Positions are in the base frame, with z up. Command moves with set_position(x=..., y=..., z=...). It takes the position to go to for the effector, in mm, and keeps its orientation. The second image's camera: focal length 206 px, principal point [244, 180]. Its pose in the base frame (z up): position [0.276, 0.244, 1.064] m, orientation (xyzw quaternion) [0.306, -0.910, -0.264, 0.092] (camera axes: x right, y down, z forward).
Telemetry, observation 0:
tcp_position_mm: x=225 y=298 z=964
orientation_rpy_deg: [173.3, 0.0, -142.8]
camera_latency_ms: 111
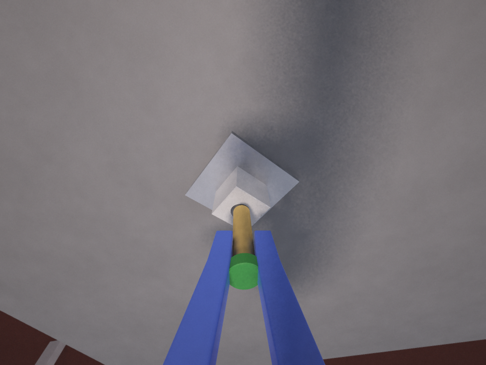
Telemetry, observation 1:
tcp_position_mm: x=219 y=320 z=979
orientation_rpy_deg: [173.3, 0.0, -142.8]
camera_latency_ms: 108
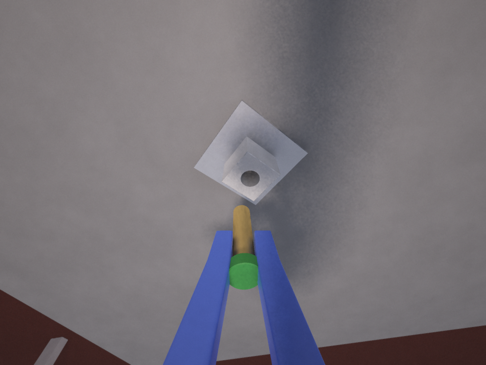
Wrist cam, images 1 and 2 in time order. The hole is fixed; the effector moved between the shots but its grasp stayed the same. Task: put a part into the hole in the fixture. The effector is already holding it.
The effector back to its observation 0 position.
set_position(x=225, y=298, z=964)
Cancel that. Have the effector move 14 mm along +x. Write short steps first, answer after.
Now at x=219 y=320 z=979
Move by x=14 y=0 z=0
x: 219 + 14 = 233
y: 320 + 0 = 320
z: 979 + 0 = 979
Final answer: set_position(x=233, y=320, z=979)
